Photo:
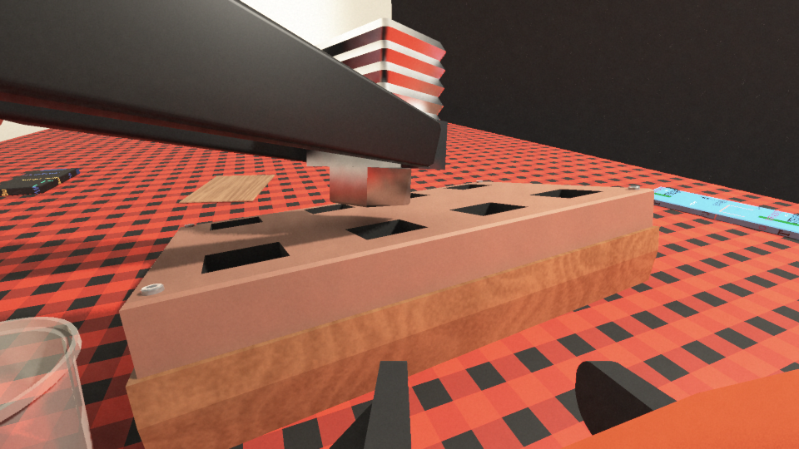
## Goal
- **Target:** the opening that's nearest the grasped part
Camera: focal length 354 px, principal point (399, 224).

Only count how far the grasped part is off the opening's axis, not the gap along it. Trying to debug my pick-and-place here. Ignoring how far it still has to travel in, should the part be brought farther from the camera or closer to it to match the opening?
Closer

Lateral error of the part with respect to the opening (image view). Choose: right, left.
Left

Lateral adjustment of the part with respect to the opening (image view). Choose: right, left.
Right

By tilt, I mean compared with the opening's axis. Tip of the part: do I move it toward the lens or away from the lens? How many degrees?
Away from the lens, 3°

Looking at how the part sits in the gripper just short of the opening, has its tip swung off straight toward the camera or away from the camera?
Its tip has swung 3° toward the camera.

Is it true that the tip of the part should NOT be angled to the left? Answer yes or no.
yes
